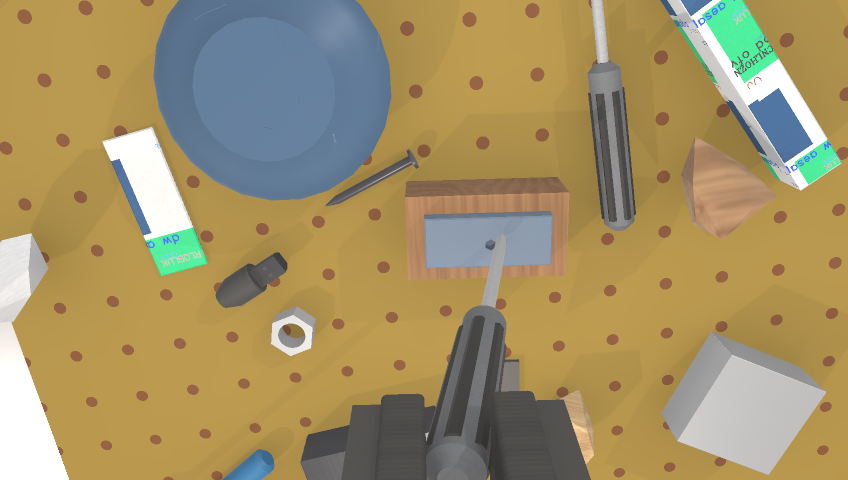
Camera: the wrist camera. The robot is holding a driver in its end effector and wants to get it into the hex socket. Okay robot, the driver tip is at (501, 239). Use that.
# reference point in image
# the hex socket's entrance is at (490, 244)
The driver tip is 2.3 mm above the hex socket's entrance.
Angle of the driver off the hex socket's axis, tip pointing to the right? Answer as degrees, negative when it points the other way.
9.8
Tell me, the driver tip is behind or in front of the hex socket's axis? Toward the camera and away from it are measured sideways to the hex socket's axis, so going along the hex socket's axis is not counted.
in front
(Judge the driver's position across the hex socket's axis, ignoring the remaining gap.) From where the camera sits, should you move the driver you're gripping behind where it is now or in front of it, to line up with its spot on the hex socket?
Behind
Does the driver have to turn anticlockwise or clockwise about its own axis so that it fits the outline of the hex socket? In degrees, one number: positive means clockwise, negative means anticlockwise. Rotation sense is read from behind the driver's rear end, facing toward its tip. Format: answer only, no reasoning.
0.0
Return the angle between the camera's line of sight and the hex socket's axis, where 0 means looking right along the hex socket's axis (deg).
20.6
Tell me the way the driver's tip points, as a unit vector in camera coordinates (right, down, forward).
[0.18, -0.33, 0.93]
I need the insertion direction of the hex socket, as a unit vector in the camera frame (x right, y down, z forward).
[0.00, -0.32, 0.95]
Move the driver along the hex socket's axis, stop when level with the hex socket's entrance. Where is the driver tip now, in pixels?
(501, 236)
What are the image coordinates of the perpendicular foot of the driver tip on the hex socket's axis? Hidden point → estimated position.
(491, 247)
